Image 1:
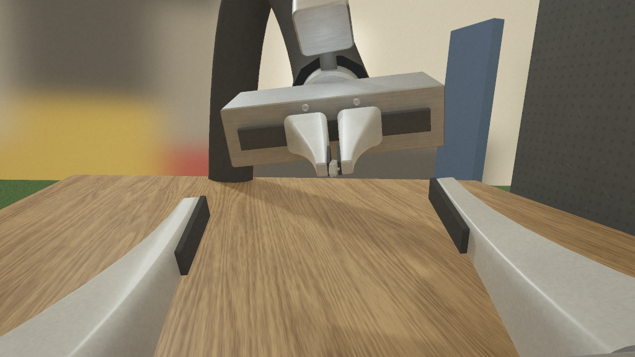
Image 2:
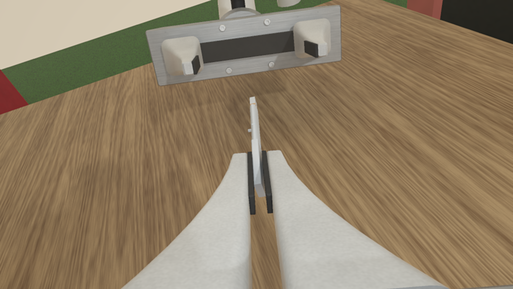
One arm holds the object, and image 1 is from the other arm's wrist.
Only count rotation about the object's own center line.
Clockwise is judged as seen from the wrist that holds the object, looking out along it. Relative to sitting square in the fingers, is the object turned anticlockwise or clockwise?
Anticlockwise

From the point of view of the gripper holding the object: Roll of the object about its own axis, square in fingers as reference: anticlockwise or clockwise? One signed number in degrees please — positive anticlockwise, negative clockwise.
10

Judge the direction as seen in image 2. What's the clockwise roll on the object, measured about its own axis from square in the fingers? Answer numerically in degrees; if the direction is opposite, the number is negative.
-10
